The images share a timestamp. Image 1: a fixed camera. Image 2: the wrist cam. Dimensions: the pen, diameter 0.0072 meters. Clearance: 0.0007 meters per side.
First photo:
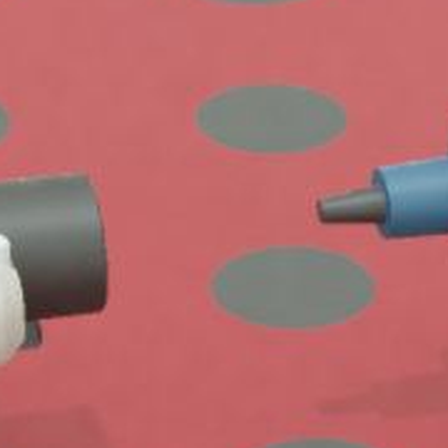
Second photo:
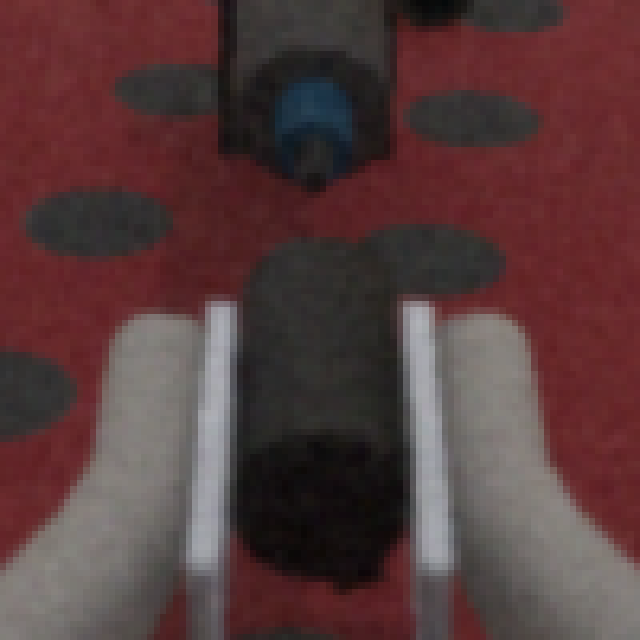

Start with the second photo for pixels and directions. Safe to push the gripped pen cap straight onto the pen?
Yes. It's lined up and straight, so guide it straight on.
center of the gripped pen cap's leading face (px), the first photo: [94, 242]
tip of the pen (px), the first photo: [319, 211]
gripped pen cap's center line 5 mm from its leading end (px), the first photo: [37, 248]
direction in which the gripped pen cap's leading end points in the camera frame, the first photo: [0.95, -0.14, 0.29]
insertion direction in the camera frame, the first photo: [0.94, -0.15, 0.30]
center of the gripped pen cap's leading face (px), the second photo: [319, 303]
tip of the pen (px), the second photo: [314, 183]
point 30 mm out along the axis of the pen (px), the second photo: [319, 363]
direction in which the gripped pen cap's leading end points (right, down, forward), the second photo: [0.00, -0.40, 0.92]
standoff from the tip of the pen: 20.7 mm
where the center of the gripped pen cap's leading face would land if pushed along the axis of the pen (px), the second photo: [316, 186]
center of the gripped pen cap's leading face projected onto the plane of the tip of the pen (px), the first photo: [320, 214]
